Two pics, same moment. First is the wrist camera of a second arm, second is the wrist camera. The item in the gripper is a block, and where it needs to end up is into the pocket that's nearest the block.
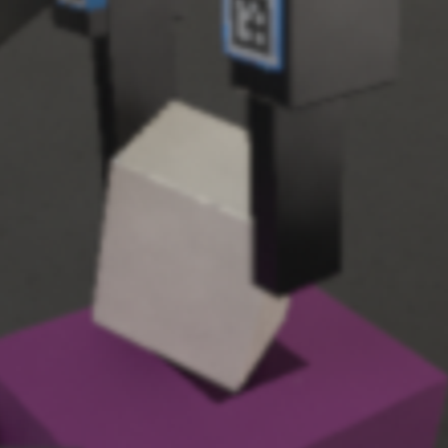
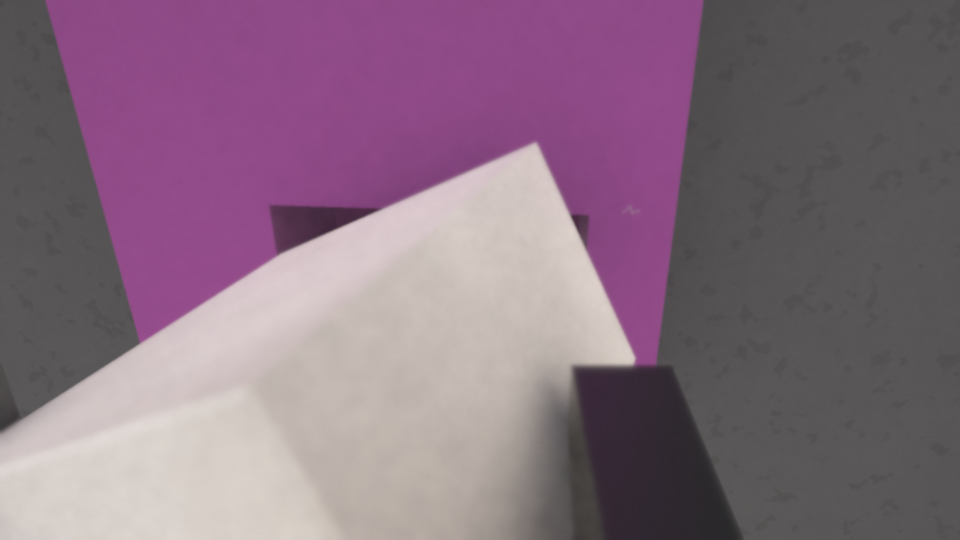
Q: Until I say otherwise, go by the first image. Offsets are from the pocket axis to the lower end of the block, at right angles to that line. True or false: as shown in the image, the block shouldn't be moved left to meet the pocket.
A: True
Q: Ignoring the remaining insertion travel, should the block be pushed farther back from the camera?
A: Yes.
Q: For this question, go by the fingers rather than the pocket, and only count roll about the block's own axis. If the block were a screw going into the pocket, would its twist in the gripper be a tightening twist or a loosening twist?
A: It would be a loosening twist of 28 degrees.
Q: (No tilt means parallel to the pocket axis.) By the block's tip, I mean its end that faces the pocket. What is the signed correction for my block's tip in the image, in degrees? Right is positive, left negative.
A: 7°
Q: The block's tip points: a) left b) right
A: a
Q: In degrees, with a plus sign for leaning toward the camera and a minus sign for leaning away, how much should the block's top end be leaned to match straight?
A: -14°
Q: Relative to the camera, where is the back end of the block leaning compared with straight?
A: Toward the camera
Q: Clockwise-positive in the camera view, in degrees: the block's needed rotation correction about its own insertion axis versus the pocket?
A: 28°
